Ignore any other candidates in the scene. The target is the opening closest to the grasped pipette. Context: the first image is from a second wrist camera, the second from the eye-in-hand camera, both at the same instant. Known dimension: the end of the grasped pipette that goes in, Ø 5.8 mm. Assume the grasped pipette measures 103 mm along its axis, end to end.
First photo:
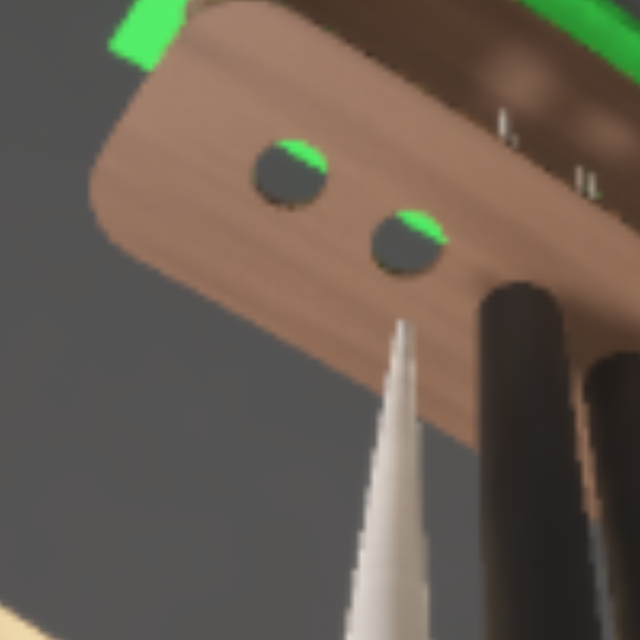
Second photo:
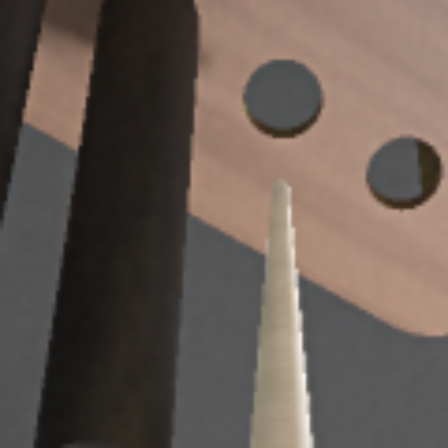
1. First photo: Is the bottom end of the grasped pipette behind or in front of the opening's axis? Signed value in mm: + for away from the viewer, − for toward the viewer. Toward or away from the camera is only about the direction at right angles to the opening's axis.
0.5

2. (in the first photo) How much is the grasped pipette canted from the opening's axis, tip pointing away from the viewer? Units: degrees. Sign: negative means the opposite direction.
1

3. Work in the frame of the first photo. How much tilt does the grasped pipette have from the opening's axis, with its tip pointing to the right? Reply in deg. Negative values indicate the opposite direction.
0
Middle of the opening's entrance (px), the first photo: [407, 245]
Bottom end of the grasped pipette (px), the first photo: [404, 325]
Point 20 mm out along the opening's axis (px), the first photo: [400, 363]
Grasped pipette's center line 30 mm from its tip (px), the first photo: [392, 555]
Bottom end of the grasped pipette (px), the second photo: [280, 187]
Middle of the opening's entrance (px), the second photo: [283, 99]
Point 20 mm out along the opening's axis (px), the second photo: [283, 248]
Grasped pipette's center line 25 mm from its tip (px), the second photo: [280, 415]
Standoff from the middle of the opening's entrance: 13.2 mm
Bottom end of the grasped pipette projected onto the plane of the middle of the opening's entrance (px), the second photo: [280, 93]
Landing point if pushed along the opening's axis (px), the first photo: [409, 251]
